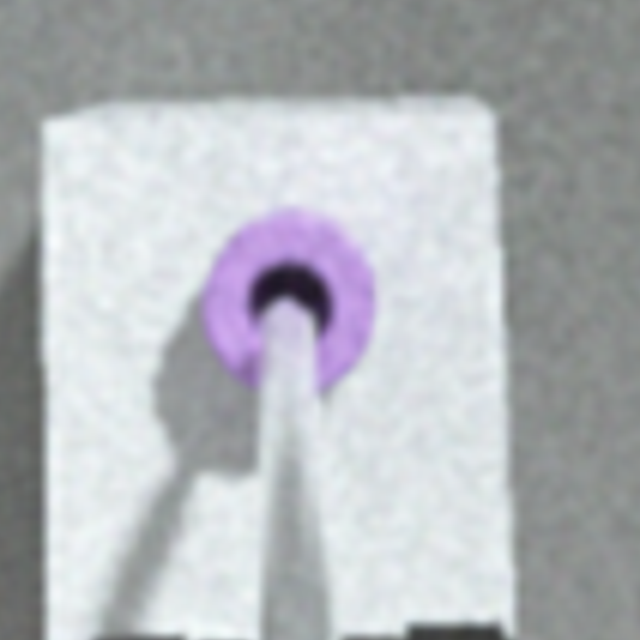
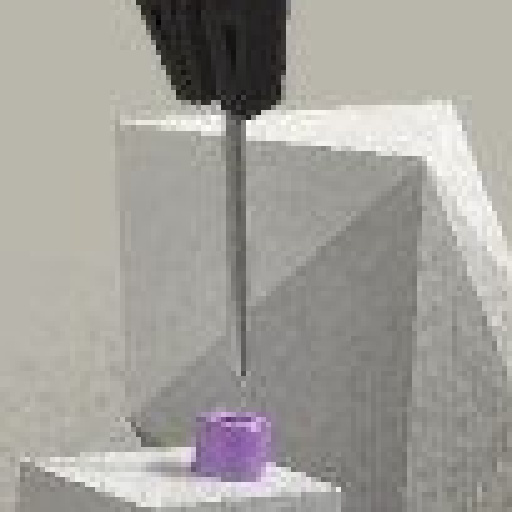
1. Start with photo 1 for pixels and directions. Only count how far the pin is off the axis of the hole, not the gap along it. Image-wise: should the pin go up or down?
Down
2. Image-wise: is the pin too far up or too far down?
Too far up
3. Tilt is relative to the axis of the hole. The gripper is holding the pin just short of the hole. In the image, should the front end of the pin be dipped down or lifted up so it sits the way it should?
down
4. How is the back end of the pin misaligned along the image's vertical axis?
Tilted down
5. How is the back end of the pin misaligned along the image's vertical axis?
Tilted down
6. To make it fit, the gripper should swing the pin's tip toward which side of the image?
Right
